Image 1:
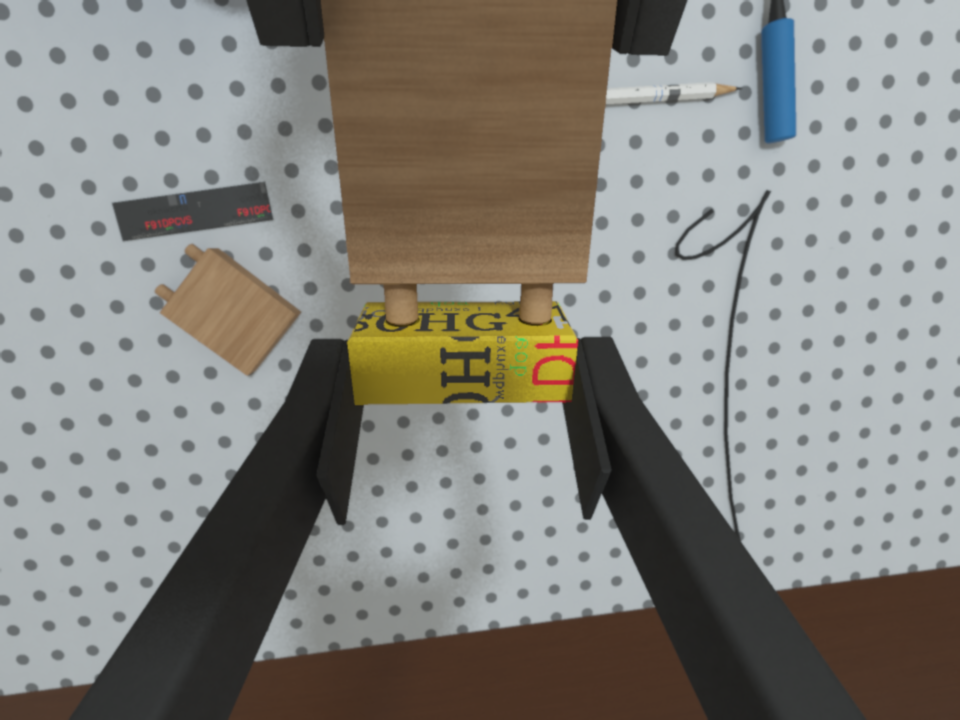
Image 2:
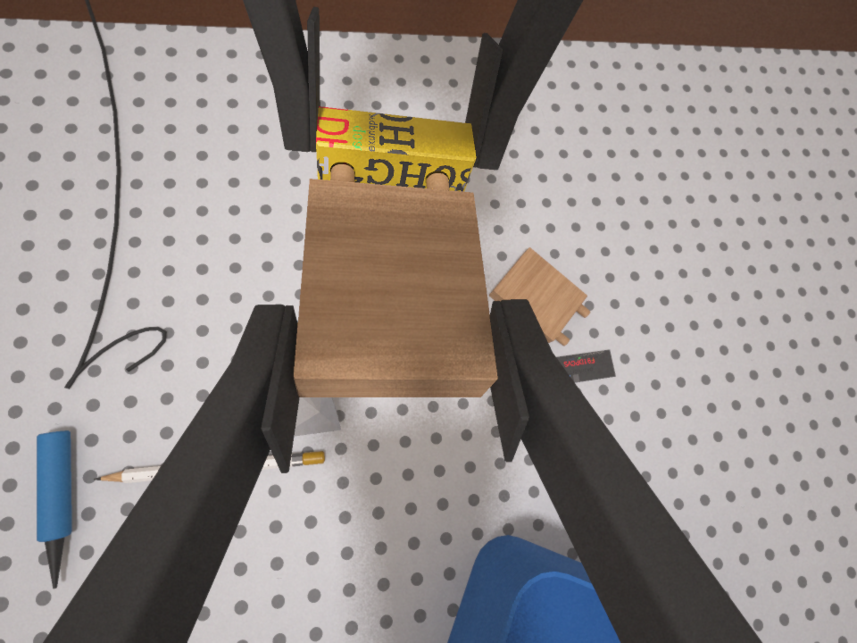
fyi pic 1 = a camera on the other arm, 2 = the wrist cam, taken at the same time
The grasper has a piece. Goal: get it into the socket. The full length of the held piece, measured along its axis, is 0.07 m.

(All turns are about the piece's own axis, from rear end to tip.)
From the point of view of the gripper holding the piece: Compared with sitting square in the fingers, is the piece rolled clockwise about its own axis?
yes
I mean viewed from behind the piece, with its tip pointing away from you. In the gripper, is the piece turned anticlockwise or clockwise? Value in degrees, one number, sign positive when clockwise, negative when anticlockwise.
7
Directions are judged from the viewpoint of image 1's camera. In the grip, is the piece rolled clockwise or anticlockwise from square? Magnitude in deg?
7° clockwise
